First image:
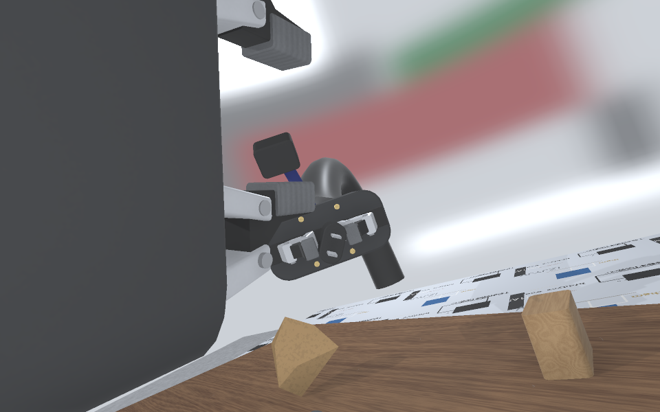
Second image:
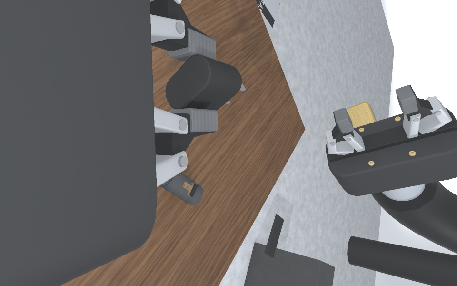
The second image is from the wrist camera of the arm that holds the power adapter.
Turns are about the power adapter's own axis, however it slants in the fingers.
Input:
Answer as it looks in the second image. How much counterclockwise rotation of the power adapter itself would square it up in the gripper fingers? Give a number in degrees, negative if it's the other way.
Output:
-32
